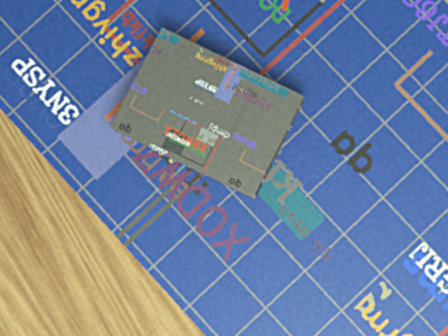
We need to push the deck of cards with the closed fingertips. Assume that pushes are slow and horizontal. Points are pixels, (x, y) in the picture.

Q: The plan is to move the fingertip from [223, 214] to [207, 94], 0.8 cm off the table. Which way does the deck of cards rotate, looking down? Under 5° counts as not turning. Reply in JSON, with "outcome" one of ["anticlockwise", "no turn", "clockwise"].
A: {"outcome": "anticlockwise"}
